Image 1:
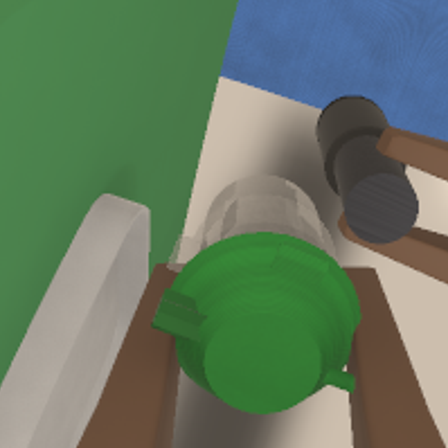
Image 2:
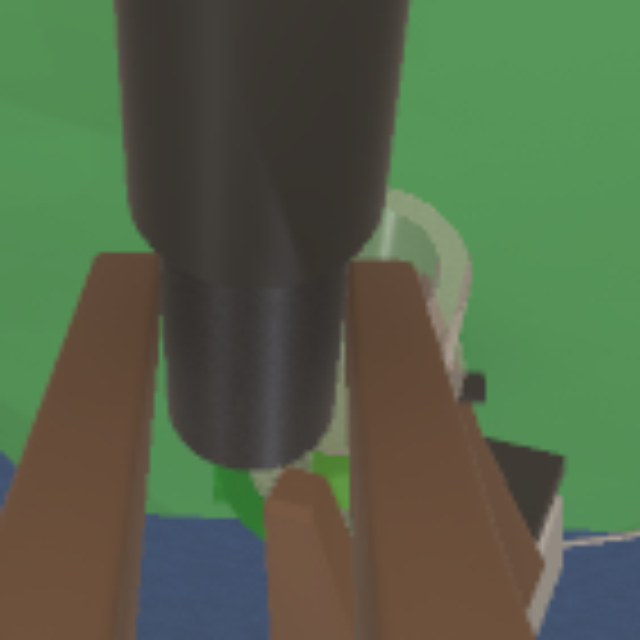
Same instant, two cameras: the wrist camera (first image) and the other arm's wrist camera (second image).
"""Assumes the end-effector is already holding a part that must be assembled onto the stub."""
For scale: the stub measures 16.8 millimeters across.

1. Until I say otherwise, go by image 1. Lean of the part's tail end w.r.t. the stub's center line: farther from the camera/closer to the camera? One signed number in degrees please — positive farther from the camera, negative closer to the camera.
-1
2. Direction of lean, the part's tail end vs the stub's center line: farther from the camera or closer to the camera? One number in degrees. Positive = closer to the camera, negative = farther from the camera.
1
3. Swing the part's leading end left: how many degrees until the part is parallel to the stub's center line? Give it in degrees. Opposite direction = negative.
-1
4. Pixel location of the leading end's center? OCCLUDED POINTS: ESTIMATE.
(262, 229)
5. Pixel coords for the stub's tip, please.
(381, 209)
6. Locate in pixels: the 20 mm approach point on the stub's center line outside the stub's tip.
(394, 244)
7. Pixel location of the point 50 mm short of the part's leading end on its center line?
(262, 344)
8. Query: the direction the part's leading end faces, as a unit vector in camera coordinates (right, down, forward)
[-0.06, -0.38, 0.92]
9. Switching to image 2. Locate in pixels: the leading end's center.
(364, 262)
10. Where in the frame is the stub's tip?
(250, 399)
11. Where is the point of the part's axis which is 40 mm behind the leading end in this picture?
(336, 445)
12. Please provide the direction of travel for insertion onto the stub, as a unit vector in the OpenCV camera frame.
[0.03, -0.65, -0.76]
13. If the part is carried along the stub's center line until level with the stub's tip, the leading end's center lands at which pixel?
(369, 222)
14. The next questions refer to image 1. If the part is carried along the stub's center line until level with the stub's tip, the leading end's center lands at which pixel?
(262, 217)
